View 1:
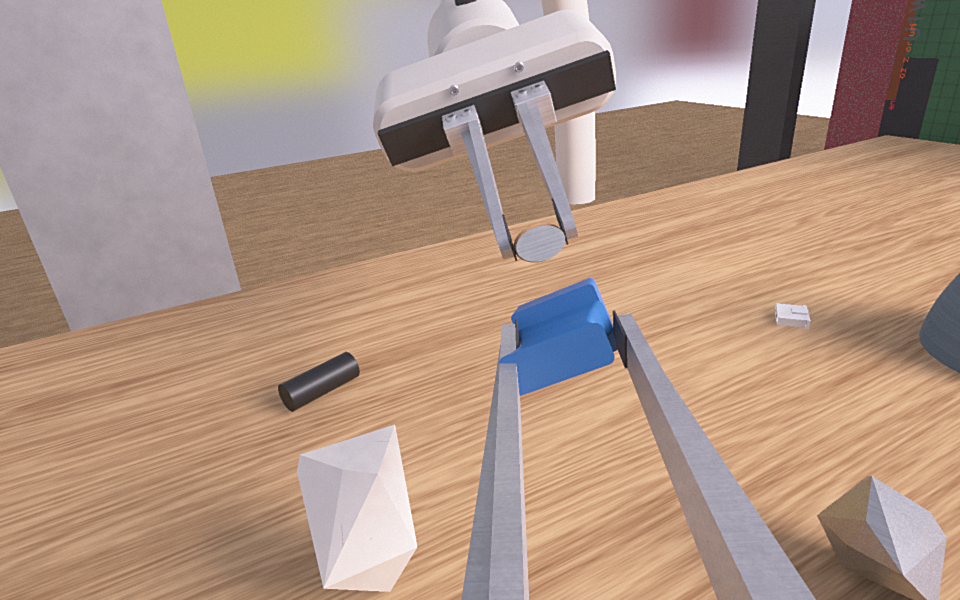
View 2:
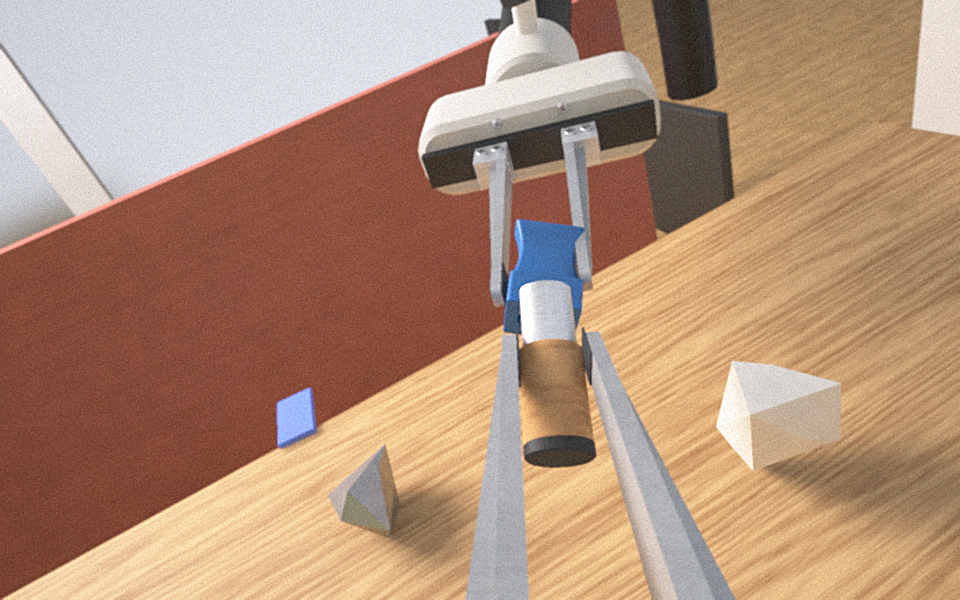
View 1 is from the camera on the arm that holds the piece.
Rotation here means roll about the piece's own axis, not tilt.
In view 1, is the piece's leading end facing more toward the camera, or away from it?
away

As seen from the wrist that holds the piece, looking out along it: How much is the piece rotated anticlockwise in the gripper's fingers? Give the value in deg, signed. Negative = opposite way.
18

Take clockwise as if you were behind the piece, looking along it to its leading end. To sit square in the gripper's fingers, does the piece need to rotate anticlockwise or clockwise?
clockwise
